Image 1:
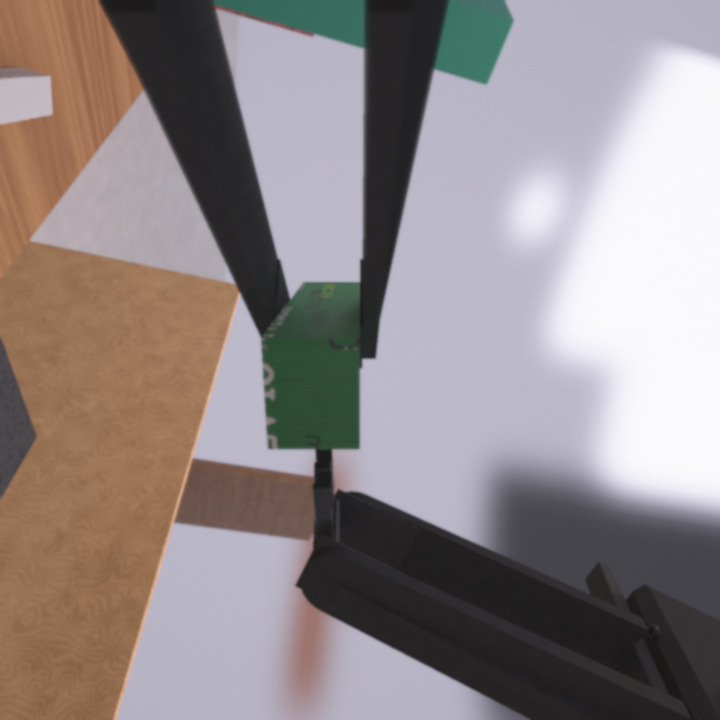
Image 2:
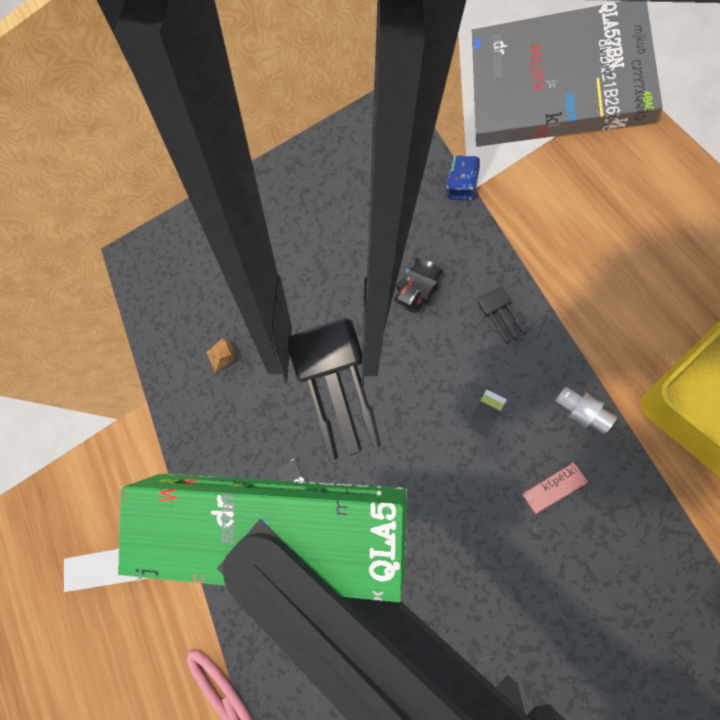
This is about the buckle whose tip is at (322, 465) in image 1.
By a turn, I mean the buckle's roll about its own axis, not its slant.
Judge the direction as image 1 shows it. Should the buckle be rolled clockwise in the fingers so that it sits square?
Yes
